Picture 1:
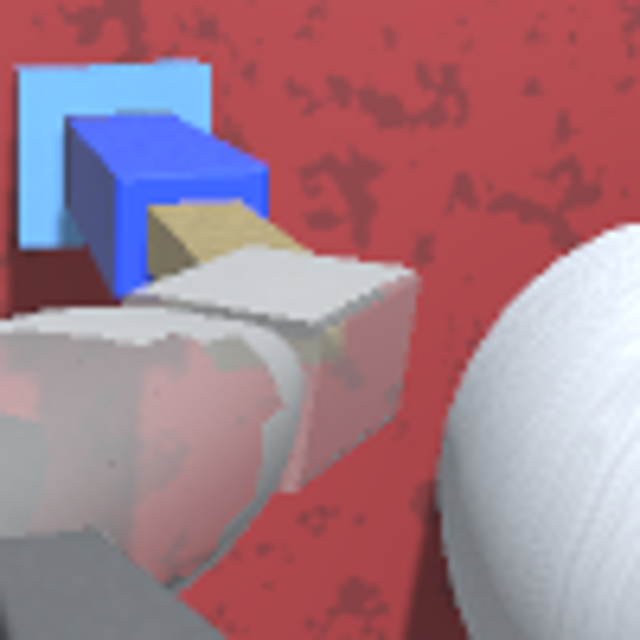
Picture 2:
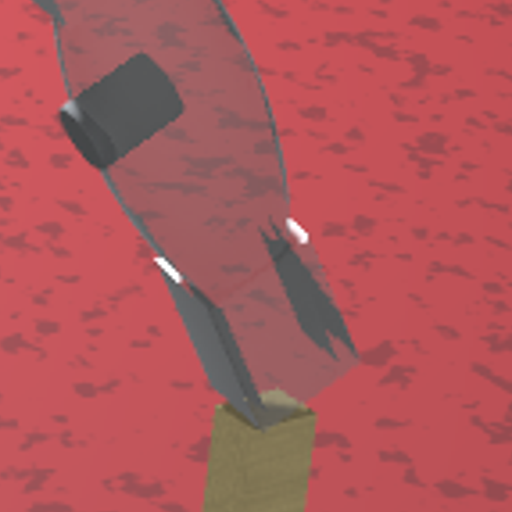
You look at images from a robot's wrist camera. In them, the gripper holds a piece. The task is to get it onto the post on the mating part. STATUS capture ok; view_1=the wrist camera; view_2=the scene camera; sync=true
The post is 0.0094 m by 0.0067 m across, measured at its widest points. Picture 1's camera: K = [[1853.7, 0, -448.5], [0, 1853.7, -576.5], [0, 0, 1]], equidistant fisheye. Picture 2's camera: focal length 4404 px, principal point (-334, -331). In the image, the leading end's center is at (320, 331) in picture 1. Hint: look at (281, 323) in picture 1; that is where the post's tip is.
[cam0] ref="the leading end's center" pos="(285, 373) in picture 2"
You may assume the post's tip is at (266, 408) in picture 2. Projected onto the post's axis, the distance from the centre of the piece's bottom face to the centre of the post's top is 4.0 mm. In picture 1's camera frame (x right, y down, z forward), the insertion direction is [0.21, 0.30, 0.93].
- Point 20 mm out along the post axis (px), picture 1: (333, 376)
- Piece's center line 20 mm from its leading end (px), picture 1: (212, 390)
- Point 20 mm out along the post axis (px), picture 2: (286, 247)
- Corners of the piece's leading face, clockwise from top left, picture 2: (208, 384), (305, 313), (363, 362), (264, 435)
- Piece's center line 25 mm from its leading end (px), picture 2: (220, 220)
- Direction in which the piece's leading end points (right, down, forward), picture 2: [0.36, 0.76, 0.54]
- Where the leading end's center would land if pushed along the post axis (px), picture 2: (281, 405)
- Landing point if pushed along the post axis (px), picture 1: (310, 321)
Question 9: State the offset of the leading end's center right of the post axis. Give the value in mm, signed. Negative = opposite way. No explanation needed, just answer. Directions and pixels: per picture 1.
2.2
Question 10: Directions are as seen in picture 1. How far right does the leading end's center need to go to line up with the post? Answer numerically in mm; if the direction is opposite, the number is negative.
-2.2
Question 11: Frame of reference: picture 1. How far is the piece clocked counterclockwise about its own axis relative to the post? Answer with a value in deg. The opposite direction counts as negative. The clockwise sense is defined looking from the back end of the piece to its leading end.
-8
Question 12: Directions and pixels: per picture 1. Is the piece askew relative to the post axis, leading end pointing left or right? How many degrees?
31° right
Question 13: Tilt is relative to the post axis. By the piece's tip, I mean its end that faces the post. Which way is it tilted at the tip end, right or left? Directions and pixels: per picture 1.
right
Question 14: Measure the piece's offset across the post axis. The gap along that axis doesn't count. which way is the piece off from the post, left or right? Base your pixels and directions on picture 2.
right
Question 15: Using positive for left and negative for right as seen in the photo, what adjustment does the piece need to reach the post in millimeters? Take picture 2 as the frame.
+1.6 mm
